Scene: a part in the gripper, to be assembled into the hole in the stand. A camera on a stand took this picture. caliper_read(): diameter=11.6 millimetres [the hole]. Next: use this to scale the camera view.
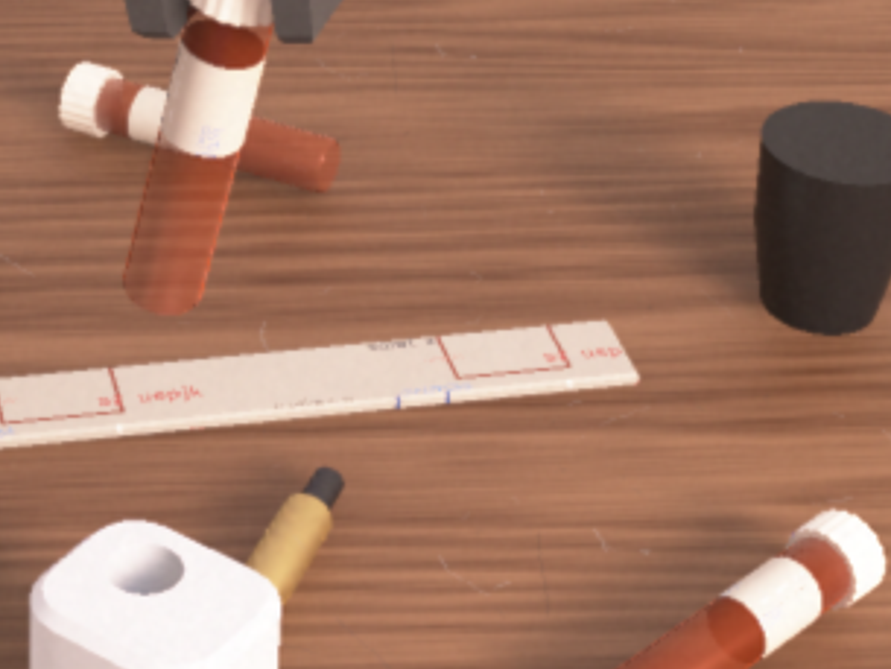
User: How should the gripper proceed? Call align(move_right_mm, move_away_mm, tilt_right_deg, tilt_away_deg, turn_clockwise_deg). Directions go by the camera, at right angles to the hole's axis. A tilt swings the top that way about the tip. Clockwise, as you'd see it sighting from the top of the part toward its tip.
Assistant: align(-1.3, -4.8, -10, 6, 0)
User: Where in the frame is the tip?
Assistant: (160, 291)
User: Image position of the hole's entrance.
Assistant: (144, 568)
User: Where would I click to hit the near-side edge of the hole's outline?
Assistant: (144, 595)
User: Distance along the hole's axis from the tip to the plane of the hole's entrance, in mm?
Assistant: 44.4 mm
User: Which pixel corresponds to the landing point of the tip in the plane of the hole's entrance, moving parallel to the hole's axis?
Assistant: (154, 547)
